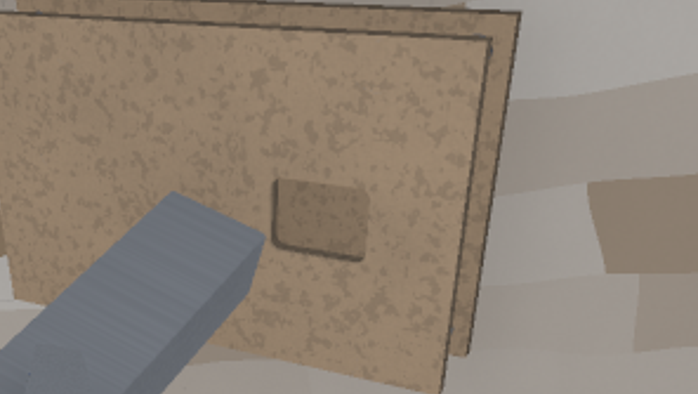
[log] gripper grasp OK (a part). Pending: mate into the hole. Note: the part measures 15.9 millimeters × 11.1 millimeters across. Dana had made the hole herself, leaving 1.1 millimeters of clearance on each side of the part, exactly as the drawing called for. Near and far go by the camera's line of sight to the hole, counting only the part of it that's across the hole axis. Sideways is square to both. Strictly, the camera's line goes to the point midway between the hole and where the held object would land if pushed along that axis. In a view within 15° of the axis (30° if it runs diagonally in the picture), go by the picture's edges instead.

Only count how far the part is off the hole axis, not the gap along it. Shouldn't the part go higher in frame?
No

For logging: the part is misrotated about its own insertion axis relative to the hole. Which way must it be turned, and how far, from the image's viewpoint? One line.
counterclockwise 18 degrees

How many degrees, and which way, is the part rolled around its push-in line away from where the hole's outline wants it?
18° clockwise.

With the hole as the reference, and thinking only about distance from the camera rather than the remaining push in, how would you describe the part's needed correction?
Further from the camera

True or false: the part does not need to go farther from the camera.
False

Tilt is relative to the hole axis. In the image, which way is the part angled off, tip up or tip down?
Tip up

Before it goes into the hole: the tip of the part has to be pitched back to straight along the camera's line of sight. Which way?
Away from the lens
